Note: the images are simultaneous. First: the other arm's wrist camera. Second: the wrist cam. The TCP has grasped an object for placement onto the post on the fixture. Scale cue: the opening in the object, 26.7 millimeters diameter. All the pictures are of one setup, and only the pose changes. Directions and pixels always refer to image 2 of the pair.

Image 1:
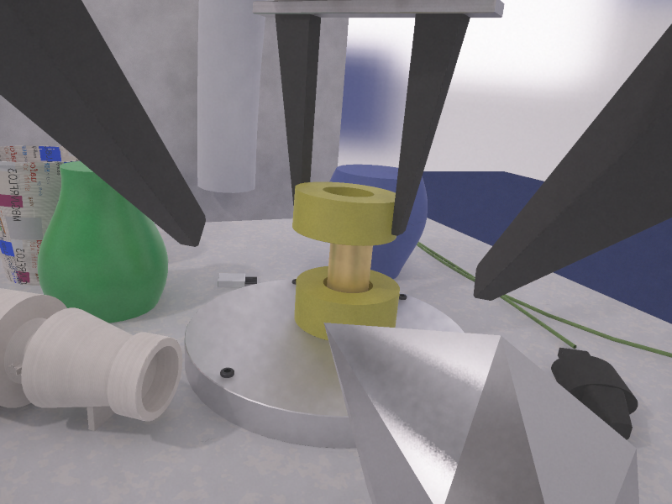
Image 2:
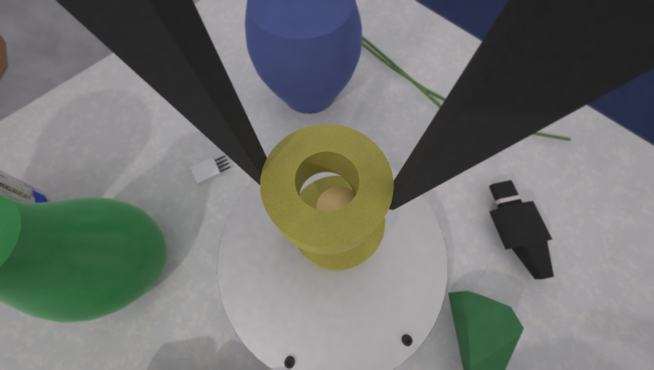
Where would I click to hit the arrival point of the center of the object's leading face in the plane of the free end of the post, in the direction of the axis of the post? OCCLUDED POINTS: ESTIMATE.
(326, 197)

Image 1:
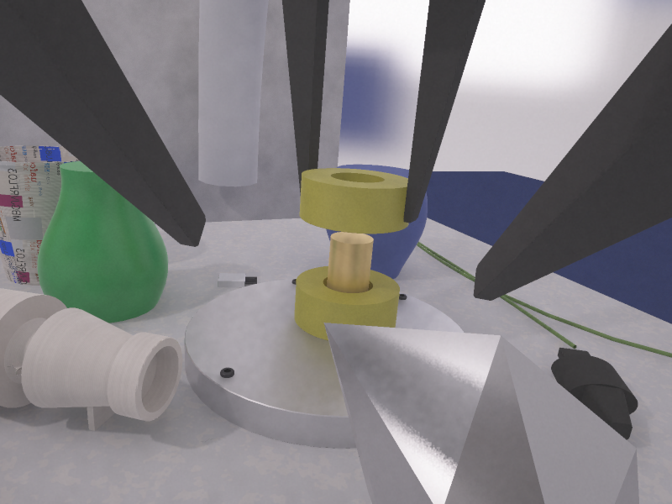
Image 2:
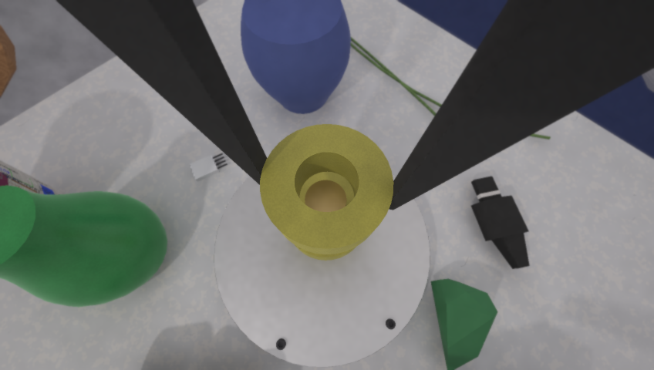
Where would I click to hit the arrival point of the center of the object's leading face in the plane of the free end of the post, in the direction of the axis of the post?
(326, 203)

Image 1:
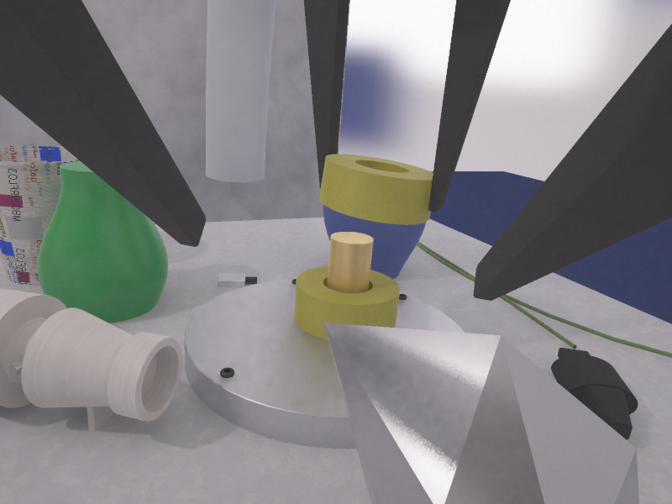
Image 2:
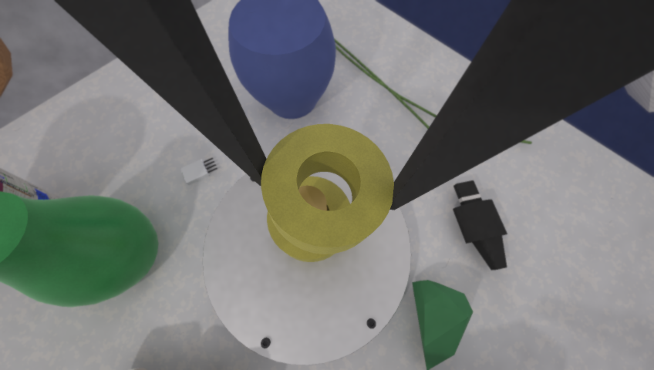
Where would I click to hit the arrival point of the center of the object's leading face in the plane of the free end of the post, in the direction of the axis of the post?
(325, 206)

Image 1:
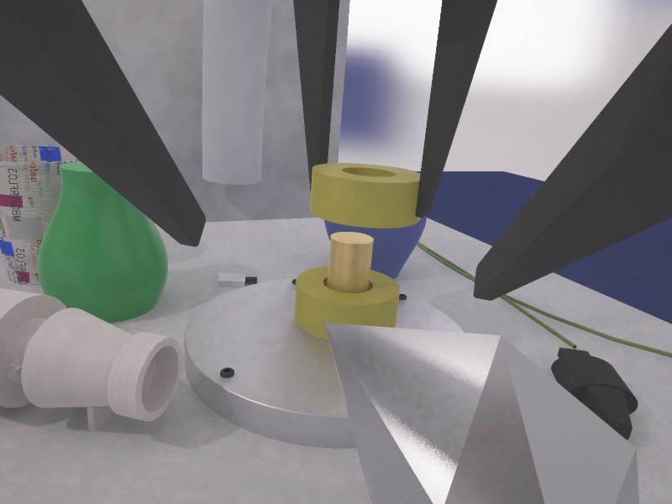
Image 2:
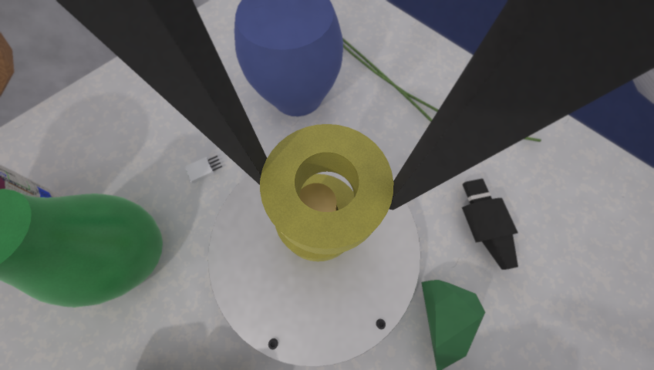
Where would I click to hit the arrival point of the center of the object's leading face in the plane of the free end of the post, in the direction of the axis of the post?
(326, 204)
